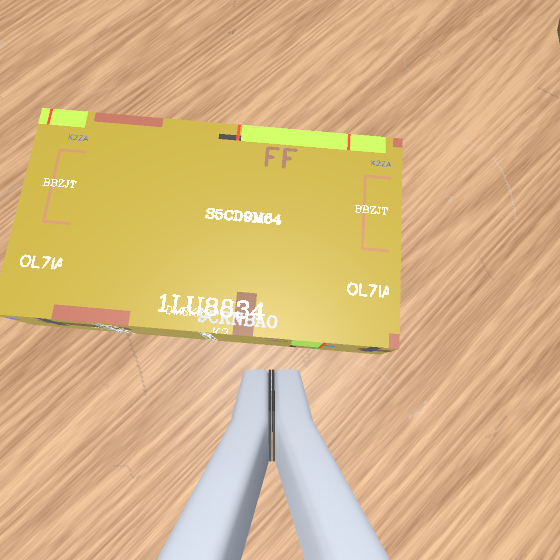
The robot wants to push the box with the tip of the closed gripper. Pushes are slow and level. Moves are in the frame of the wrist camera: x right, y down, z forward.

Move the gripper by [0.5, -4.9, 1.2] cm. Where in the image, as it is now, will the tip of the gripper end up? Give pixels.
[288, 221]

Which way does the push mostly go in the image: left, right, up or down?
up

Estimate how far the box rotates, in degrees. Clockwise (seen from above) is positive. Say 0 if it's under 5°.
-30
